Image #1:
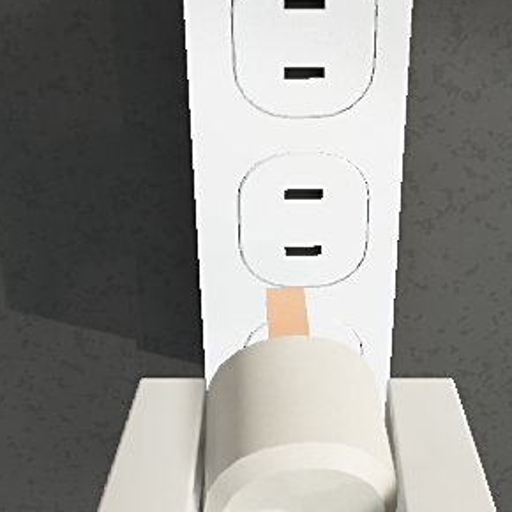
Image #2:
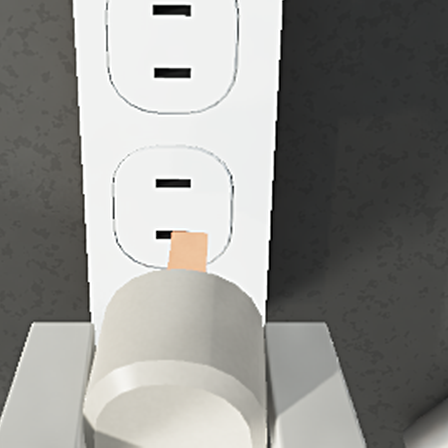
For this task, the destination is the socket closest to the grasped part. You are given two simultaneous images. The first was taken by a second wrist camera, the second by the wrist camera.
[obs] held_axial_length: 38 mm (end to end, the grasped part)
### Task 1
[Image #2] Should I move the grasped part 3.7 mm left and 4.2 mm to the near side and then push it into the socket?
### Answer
Not yet. That move goes the wrong way. Swing the grasped part's back end 2.8° right, pivoting on its tip. Shift the grasped part 3.7 mm left and 4.2 mm to the far side. Then guide it straight in.
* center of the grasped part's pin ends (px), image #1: (284, 319)
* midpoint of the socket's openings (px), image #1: (303, 223)
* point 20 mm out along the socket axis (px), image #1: (307, 292)
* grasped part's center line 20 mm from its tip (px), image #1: (293, 414)
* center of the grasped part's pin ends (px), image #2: (190, 264)
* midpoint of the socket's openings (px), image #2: (172, 209)
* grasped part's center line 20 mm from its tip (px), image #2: (182, 346)
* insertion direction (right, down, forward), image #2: [0.03, -0.41, 0.91]
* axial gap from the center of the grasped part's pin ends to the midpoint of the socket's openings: 21.8 mm
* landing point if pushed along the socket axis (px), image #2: (191, 193)
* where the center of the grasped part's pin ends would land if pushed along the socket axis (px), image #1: (283, 241)
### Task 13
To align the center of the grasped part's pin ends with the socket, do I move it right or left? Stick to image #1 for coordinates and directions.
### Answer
right
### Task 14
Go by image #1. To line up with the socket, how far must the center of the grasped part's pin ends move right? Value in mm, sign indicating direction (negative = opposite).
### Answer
+3.9
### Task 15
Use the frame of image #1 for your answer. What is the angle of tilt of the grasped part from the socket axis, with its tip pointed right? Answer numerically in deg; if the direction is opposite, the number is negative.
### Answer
-2.8
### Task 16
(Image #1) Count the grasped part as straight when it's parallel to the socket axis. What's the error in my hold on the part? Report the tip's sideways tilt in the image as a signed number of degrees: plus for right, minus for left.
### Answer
-2.8°
